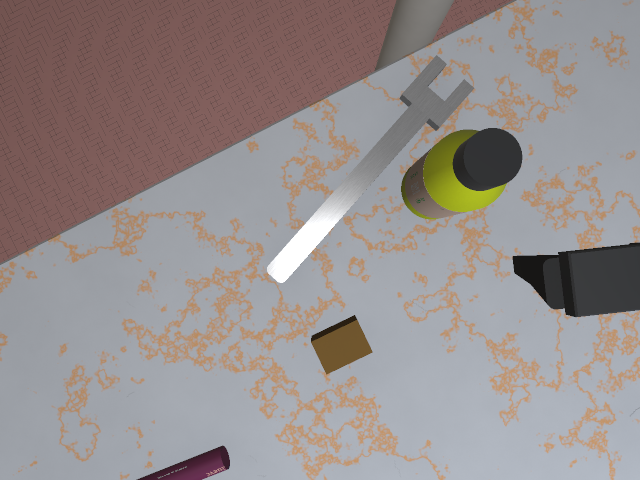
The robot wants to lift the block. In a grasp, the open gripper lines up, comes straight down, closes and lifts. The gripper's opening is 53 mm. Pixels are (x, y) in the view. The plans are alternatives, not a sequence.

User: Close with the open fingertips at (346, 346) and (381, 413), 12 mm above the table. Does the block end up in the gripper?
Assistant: No

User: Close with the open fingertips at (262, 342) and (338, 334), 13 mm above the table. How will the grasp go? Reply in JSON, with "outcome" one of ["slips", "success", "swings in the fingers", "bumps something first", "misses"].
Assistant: {"outcome": "bumps something first"}

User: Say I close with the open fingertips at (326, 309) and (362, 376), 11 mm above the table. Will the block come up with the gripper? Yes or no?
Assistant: Yes

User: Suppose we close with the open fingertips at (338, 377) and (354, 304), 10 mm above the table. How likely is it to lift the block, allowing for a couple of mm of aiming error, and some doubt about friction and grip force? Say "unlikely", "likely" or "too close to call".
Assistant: likely

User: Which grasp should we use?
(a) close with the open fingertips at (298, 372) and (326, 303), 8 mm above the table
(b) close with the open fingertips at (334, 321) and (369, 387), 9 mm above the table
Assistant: (b)

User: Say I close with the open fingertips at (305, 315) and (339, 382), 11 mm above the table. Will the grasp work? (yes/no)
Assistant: yes

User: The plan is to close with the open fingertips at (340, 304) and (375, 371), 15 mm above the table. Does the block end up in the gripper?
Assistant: Yes

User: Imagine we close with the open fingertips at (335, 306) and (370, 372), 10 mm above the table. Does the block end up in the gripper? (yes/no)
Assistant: yes
